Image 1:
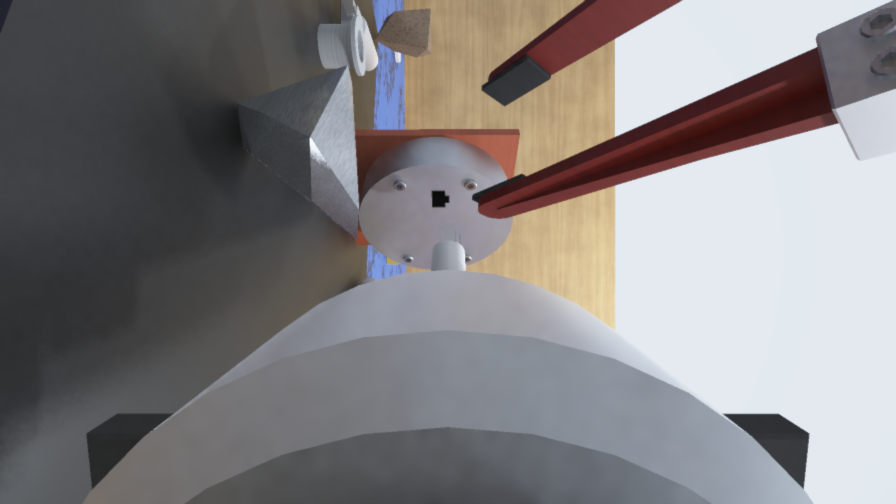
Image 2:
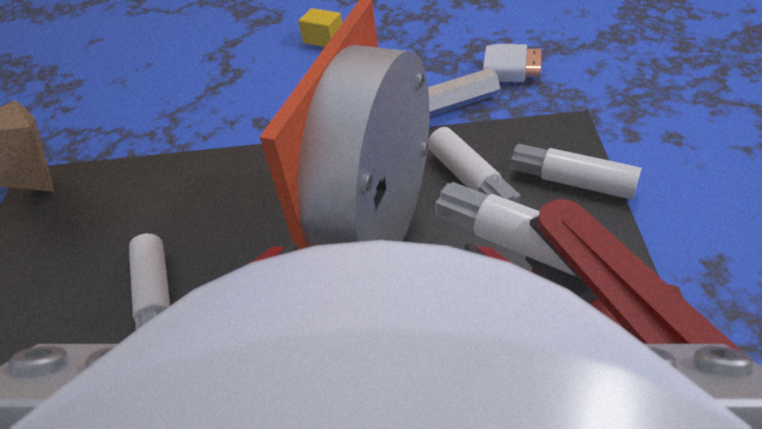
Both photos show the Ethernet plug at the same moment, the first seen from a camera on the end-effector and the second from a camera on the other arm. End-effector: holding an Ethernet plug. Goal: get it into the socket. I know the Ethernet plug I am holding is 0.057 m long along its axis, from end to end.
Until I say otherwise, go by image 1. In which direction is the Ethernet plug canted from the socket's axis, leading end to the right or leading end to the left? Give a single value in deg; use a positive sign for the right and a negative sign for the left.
0.6

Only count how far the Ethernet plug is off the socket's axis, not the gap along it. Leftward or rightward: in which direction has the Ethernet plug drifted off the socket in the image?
Rightward

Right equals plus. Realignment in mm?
-4.6 mm

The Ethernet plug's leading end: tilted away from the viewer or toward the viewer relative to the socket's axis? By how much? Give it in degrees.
away, 13.7 degrees

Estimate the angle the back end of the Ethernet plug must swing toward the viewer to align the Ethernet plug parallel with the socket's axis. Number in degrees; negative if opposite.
-13.7

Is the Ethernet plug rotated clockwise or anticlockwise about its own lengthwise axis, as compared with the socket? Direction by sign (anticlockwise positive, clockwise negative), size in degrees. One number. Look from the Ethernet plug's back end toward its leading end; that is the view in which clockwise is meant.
-1.8

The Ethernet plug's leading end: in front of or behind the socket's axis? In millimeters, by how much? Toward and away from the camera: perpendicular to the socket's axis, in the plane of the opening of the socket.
in front, 1.2 mm

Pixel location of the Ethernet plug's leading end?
(448, 233)

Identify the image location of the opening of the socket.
(438, 199)

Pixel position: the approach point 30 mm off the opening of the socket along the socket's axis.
(438, 244)

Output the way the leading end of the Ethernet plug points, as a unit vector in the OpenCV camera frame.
[0.00, -0.61, 0.80]

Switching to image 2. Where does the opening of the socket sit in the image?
(380, 193)

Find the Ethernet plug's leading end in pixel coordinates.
(444, 199)

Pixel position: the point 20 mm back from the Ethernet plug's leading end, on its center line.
(497, 219)

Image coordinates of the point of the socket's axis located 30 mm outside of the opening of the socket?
(461, 208)

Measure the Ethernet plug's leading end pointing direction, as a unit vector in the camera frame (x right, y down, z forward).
[-0.83, -0.35, 0.44]

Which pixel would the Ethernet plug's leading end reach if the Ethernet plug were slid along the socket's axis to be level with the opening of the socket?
(377, 187)

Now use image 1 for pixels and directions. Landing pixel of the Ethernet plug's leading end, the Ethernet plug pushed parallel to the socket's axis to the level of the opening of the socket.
(447, 197)

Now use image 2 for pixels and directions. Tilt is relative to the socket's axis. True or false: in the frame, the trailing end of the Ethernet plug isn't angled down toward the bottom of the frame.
False
